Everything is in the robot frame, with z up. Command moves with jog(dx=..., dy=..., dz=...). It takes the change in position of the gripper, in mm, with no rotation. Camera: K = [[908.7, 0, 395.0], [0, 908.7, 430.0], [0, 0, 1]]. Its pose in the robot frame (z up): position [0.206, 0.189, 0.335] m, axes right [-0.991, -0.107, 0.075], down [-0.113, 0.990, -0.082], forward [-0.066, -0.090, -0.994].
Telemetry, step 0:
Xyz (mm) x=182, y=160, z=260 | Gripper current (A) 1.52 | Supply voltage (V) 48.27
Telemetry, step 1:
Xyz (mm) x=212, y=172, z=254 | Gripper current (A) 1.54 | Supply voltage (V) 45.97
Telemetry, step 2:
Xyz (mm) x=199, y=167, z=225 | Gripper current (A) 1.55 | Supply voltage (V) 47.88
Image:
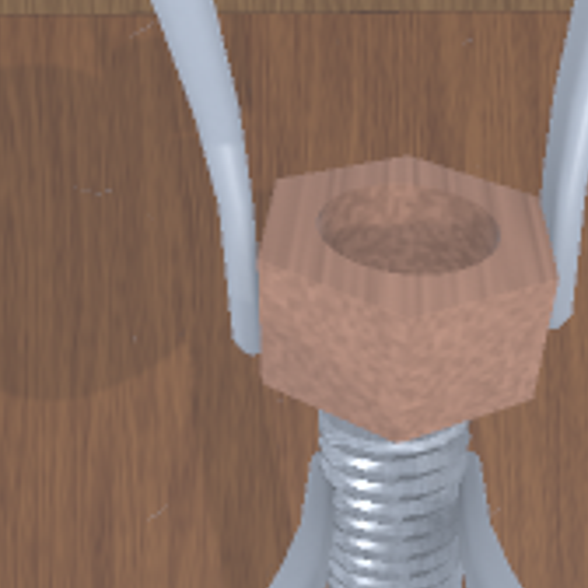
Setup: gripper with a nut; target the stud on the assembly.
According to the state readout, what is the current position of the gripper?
x=199, y=167, z=225

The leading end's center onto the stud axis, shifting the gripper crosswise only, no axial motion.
jog(dx=1, dy=2, dz=2)

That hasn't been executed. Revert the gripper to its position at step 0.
jog(dx=-17, dy=-7, dz=35)

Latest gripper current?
1.55 A
